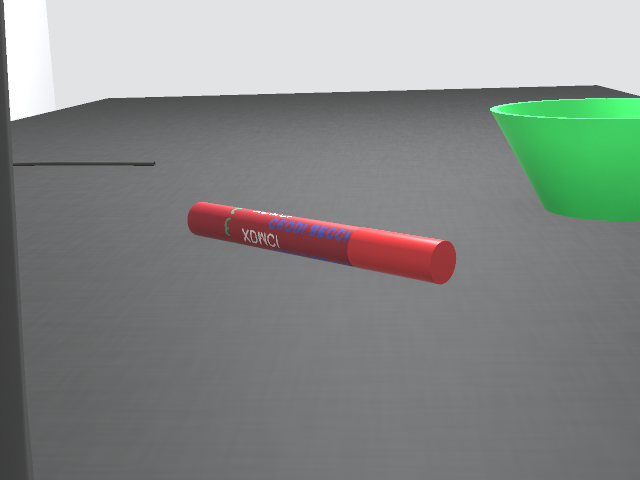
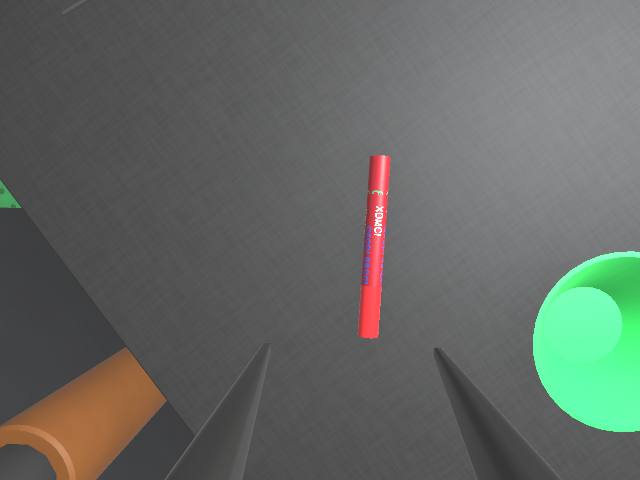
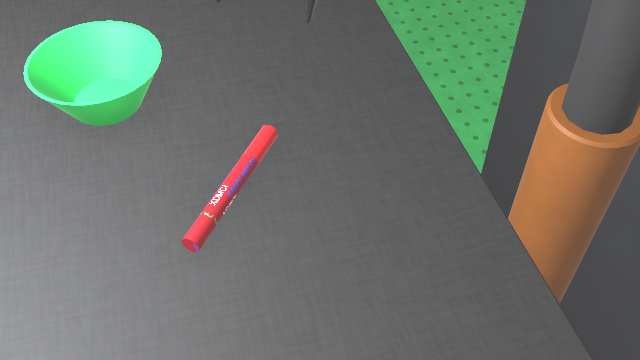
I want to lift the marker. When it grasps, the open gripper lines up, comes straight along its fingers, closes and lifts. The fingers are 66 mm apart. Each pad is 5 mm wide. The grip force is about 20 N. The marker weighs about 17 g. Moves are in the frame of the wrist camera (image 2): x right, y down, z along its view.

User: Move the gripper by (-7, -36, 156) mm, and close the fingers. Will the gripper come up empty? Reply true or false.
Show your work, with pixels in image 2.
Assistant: Open fingertips: (285, 249) and (370, 251)
Their height above the table: 10 mm
Way in: a finger hits the marker at (373, 256).
Answer: true

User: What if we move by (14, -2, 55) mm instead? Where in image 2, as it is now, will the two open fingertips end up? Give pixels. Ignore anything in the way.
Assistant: (308, 317) and (431, 321)

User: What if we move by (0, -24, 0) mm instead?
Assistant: (270, 289) and (433, 293)

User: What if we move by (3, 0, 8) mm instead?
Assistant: (278, 342) and (434, 347)

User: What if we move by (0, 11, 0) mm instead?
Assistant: (270, 373) and (433, 378)

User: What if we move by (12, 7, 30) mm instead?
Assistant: (302, 346) and (441, 350)

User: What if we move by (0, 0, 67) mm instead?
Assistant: (284, 316) and (401, 319)

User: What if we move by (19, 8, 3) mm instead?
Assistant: (316, 365) and (478, 370)

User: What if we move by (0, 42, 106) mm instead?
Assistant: (289, 369) and (389, 372)
